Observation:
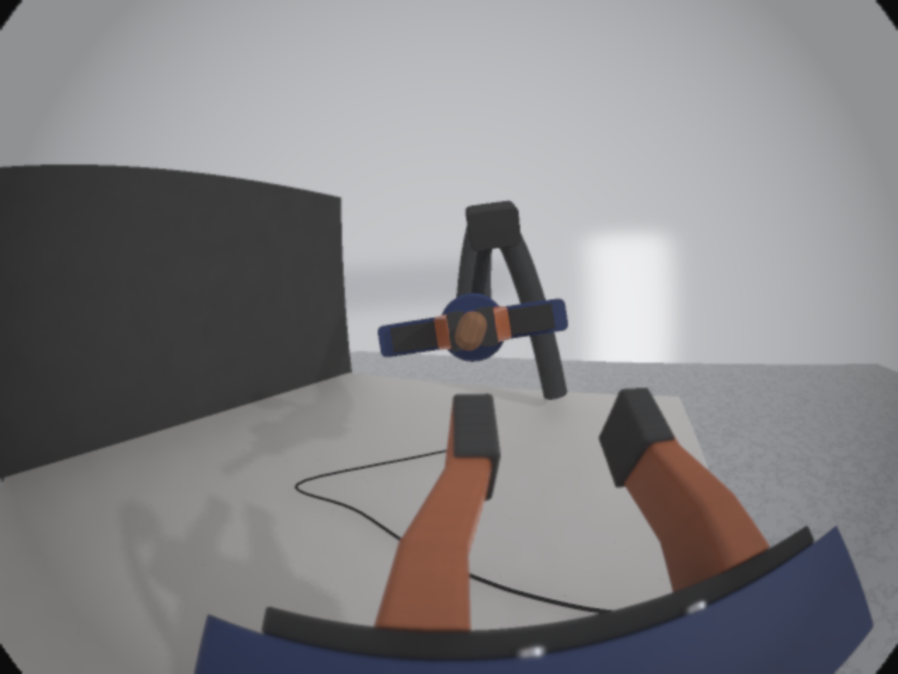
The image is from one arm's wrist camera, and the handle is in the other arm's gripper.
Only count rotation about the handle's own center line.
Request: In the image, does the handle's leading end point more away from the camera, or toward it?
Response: toward

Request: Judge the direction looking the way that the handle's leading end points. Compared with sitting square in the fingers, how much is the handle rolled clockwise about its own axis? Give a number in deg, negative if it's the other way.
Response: -27

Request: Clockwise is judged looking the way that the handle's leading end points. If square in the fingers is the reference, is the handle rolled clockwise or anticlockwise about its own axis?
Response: anticlockwise
